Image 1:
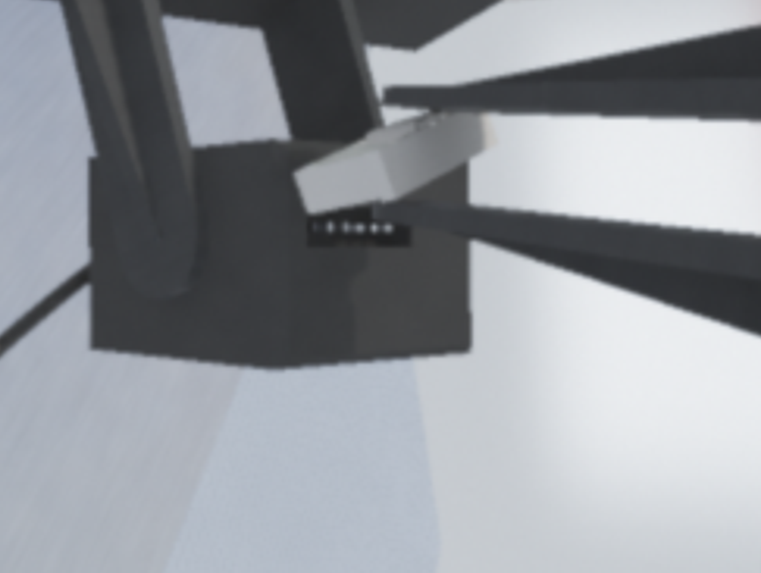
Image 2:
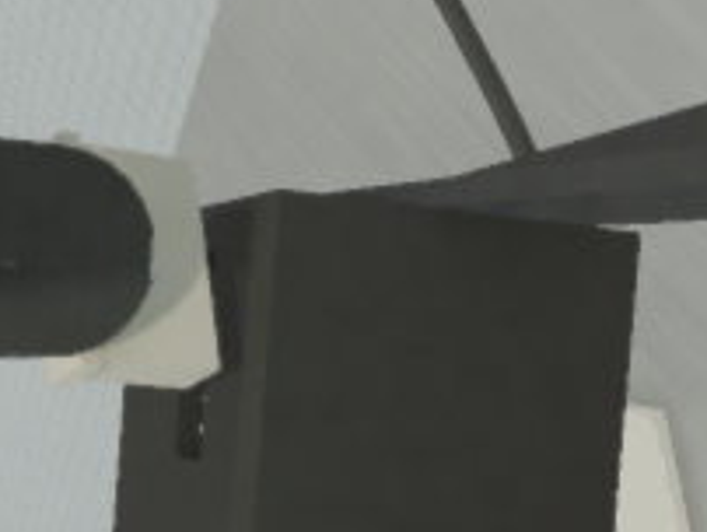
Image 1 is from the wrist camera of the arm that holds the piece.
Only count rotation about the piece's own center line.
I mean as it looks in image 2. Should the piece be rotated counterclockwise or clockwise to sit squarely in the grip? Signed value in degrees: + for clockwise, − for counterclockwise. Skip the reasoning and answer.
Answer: 20
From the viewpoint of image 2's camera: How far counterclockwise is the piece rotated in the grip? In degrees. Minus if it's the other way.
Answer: 20
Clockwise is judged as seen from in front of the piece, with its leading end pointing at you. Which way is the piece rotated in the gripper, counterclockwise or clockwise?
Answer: clockwise
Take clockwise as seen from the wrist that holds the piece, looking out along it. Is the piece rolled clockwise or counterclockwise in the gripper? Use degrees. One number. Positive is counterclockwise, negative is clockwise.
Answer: 20
